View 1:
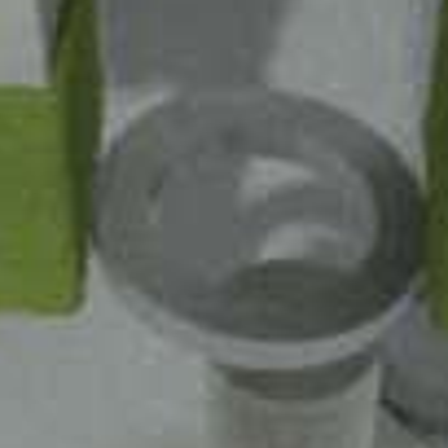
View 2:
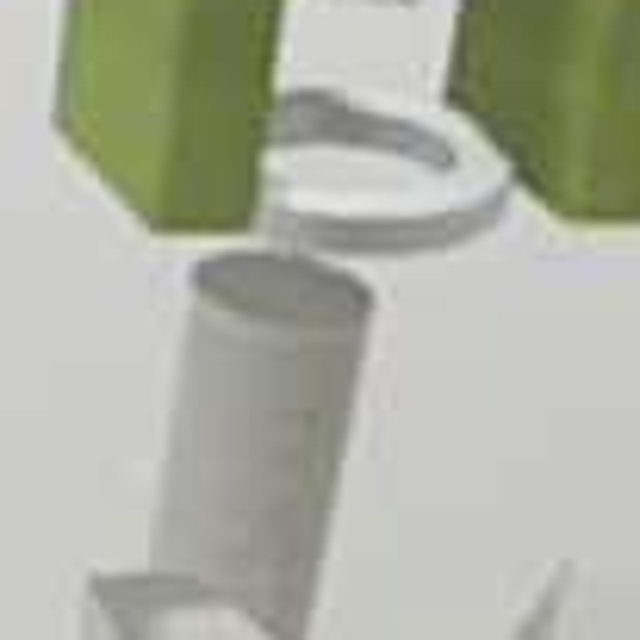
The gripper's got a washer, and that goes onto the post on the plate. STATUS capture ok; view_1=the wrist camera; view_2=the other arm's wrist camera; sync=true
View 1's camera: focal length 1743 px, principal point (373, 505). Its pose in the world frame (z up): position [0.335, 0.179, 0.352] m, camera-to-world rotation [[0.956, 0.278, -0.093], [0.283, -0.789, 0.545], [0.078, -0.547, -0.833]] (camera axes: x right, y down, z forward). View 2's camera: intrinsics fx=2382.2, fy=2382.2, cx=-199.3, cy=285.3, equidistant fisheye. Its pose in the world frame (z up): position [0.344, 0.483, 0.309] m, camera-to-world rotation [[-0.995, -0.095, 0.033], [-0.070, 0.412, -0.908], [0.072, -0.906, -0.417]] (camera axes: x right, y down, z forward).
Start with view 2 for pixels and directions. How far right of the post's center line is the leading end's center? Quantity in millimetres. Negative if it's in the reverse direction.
4.0

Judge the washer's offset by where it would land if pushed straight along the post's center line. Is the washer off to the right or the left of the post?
It's off to the right.

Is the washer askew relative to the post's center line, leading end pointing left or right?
Right

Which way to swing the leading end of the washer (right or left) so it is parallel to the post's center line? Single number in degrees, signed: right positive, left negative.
-5

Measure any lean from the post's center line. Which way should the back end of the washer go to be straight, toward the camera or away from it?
Away from the camera, by 2°.

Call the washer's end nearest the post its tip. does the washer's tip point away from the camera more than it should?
yes
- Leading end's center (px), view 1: (259, 238)
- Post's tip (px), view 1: (292, 328)
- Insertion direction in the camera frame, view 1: [-0.08, 0.55, 0.83]
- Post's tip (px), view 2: (283, 287)
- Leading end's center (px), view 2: (343, 189)
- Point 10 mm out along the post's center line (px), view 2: (300, 188)
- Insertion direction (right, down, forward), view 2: [-0.07, 0.91, 0.42]
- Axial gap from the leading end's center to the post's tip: 10.5 mm
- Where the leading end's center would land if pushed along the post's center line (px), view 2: (325, 294)
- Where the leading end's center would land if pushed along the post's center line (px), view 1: (256, 312)
